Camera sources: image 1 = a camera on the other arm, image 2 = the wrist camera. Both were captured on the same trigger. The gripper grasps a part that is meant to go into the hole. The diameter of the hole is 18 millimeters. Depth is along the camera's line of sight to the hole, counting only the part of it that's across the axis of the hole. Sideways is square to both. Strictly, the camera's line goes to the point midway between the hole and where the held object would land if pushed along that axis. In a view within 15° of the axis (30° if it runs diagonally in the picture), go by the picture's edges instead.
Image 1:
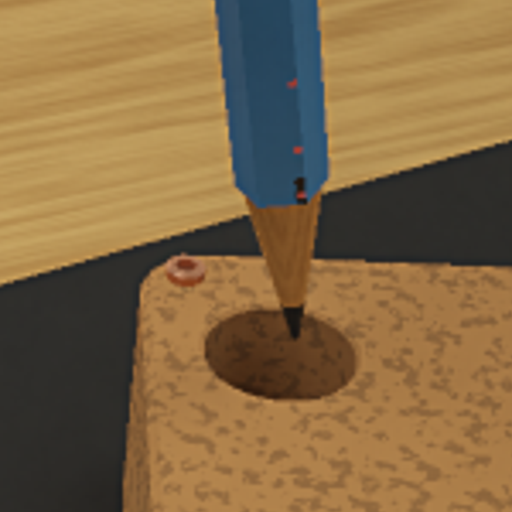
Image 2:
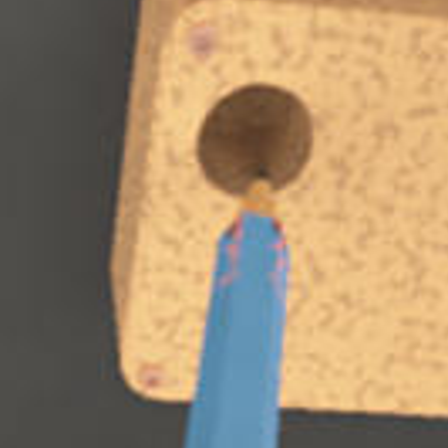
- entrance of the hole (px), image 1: [281, 350]
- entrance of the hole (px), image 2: [255, 145]
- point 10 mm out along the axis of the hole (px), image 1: [291, 280]
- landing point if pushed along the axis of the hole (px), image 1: [291, 363]
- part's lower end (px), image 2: [262, 172]
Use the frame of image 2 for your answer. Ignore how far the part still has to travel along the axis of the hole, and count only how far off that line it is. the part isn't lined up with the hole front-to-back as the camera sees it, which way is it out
back, away from the camera
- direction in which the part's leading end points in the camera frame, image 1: [0.15, 0.73, 0.67]
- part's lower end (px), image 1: [295, 336]
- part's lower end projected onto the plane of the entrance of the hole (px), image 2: [259, 160]
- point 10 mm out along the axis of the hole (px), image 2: [265, 174]
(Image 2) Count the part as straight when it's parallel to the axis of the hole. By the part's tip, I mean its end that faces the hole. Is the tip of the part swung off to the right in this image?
Yes.
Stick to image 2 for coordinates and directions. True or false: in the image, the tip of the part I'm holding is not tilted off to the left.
True
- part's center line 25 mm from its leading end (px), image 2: [253, 257]
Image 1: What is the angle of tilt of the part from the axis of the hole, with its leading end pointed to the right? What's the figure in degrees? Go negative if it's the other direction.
11
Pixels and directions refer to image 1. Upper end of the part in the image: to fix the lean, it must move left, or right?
right
